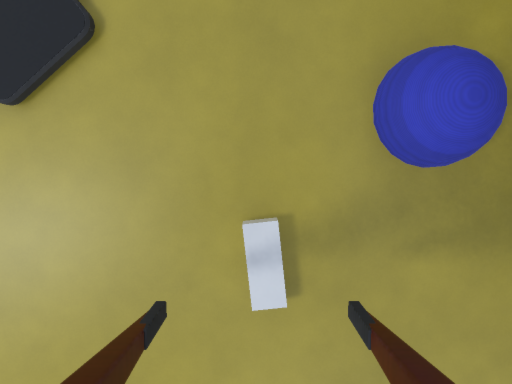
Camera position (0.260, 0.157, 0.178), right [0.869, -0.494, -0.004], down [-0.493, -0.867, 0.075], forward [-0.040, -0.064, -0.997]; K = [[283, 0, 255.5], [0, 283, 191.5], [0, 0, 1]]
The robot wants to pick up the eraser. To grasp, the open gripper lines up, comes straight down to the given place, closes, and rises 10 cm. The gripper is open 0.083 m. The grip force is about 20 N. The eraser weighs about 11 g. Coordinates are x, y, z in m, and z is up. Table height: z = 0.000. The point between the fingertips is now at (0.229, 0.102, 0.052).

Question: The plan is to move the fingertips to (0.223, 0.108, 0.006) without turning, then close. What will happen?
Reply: It's held firmly, and lifts cleanly.

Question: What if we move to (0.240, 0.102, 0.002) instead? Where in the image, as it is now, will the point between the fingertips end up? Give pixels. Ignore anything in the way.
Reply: (272, 262)

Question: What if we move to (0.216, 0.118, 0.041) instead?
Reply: (217, 283)

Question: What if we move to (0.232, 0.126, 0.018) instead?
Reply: (240, 242)

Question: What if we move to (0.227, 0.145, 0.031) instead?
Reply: (214, 222)
